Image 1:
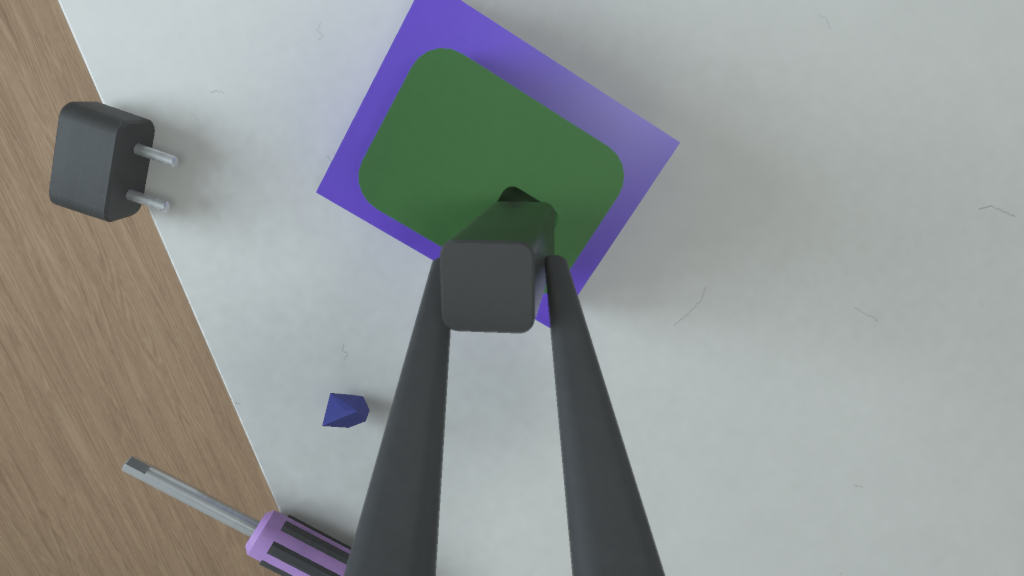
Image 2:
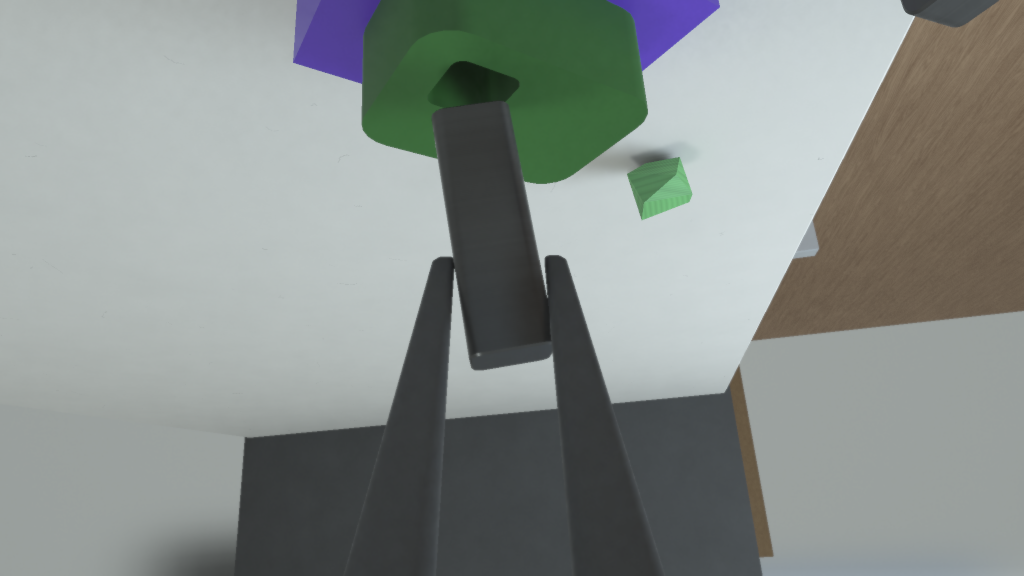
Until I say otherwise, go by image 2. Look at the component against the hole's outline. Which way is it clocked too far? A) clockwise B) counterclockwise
B
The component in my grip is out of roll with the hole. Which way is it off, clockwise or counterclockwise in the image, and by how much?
Counterclockwise, by 32°.
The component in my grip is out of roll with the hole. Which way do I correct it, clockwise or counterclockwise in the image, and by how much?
Clockwise, by 32°.
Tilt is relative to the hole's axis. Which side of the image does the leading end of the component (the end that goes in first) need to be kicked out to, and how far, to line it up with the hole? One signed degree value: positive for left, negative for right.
-7°
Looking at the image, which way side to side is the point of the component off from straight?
Left
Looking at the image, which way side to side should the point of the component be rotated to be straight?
Right
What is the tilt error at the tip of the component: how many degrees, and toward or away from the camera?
2° toward the camera
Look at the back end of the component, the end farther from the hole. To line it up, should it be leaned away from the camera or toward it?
Toward it
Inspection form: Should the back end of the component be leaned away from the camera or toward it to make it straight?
The back end should be leaned 2° toward the camera.
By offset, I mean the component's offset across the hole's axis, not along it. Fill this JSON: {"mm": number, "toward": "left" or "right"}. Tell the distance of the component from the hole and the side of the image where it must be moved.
{"mm": 1, "toward": "right"}
